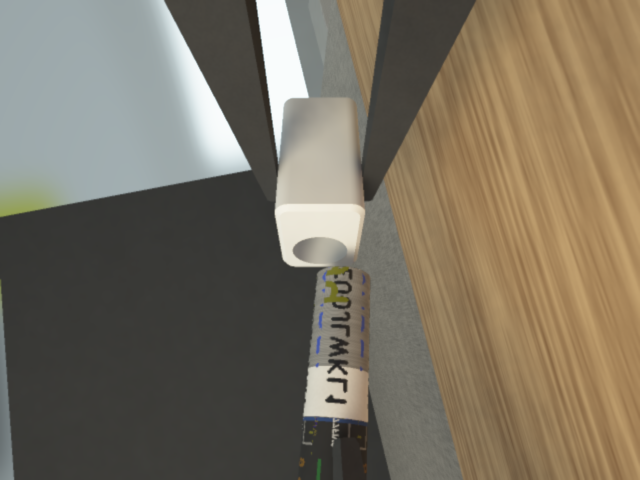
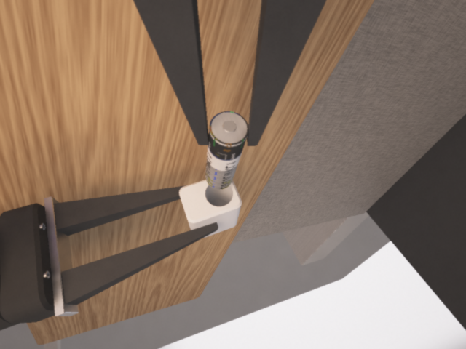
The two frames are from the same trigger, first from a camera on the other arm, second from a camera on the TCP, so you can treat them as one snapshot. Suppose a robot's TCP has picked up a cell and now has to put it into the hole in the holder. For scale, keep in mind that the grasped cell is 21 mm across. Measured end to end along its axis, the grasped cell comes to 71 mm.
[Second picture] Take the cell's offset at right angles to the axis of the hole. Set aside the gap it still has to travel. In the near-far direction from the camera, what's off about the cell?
It's too far from the camera.
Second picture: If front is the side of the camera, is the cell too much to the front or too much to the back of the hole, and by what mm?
Too much to the back, 9.9 mm.
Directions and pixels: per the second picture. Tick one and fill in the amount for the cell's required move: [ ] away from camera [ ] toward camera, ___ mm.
Toward camera, 9.9 mm
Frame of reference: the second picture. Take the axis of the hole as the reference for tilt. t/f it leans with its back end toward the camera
true
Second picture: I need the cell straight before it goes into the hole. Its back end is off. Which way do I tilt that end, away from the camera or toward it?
Away from the camera.
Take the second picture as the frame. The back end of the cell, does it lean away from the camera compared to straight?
No
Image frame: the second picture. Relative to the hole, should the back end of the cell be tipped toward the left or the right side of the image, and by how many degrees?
Toward the left side, 4 degrees
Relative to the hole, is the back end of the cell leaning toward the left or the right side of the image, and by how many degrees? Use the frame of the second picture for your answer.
Toward the right side, 4 degrees
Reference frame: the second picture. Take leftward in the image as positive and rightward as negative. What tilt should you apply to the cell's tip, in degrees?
-4°
